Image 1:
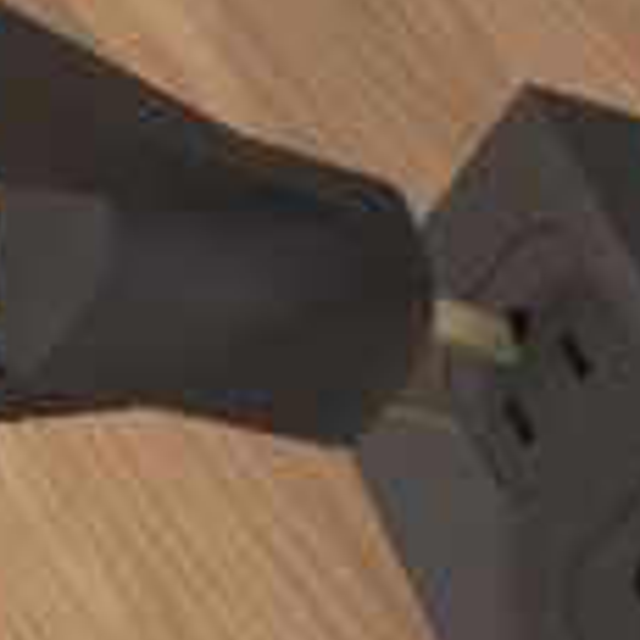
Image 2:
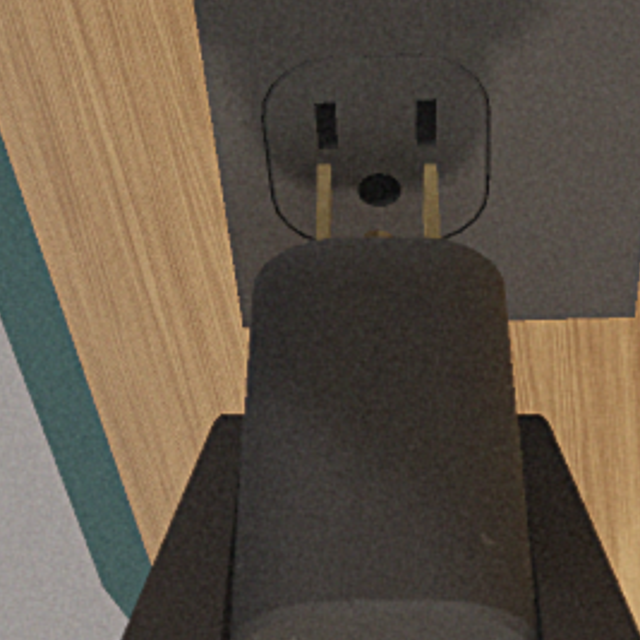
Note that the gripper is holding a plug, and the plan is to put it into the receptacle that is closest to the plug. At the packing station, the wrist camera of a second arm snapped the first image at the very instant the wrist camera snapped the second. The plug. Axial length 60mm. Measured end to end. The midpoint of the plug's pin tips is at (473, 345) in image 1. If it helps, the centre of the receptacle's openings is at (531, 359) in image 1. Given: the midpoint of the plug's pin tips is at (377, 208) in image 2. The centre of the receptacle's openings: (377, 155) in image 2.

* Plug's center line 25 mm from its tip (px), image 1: (307, 300)
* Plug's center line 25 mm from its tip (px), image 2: (379, 374)
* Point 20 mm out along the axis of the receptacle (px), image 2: (378, 262)
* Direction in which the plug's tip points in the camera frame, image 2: [-0.01, -0.74, 0.67]
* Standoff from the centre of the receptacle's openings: 9.8 mm
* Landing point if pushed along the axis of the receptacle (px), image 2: (377, 158)
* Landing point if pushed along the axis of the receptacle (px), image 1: (530, 356)
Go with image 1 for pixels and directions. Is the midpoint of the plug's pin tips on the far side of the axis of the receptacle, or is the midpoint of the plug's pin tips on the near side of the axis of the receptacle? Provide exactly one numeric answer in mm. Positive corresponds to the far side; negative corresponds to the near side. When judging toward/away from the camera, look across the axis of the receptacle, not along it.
0.3
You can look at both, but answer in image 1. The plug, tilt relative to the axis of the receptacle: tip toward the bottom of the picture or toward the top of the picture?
Down
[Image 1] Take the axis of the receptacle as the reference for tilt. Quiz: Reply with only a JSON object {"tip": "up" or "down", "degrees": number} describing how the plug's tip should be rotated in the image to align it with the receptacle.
{"tip": "up", "degrees": 4}
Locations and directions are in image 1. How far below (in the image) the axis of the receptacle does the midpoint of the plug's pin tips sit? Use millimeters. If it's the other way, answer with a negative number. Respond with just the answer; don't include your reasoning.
-0.4
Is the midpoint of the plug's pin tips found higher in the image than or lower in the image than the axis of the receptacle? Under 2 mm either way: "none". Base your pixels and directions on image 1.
none
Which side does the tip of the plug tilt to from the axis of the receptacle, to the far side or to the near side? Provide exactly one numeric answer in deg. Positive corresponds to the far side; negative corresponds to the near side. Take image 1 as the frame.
-5
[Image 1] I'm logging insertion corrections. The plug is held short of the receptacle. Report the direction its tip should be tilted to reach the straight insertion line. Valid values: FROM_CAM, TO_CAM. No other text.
FROM_CAM
